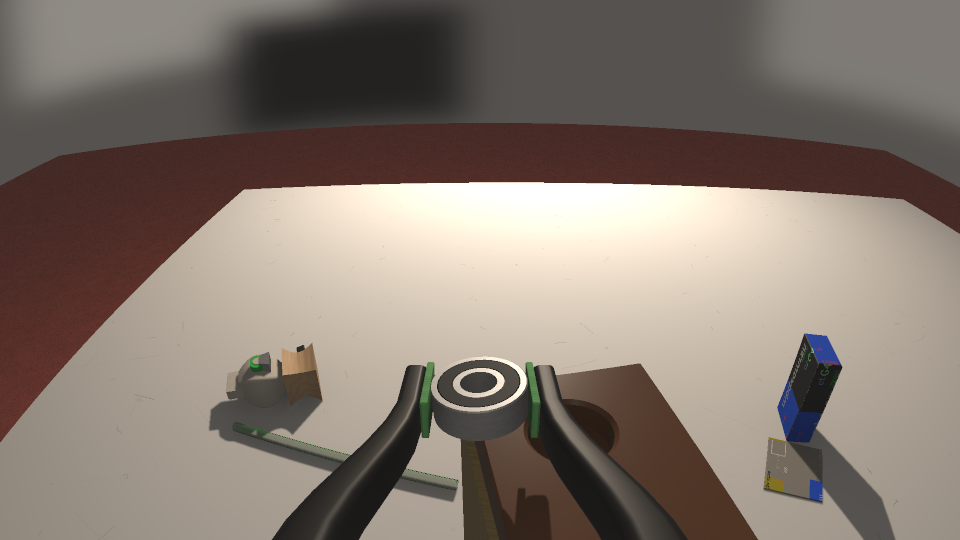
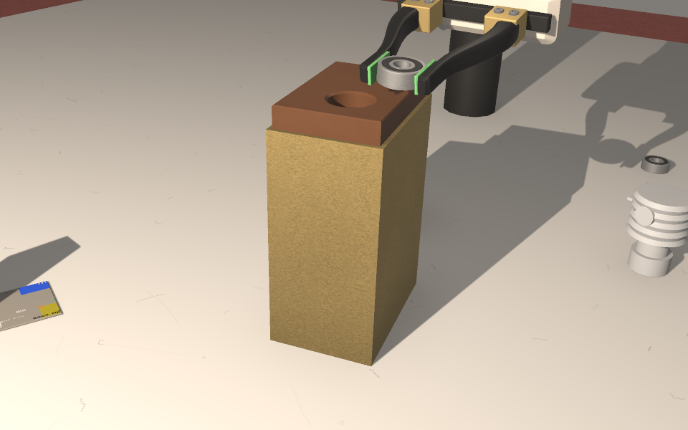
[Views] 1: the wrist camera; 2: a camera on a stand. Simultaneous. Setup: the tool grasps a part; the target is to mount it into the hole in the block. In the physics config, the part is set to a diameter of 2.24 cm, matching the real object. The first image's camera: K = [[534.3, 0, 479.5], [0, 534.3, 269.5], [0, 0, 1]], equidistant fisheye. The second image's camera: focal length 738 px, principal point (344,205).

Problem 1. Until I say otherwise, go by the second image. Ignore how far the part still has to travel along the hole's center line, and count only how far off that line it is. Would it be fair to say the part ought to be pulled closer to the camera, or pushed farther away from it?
pushed
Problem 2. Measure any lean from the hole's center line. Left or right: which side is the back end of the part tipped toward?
Right
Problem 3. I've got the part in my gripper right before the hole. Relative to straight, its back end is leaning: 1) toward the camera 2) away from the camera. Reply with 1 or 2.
1
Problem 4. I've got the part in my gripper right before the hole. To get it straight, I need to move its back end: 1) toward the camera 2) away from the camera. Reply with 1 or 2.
2
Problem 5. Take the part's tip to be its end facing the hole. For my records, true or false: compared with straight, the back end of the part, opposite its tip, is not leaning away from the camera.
True
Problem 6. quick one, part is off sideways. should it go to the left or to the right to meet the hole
to the left
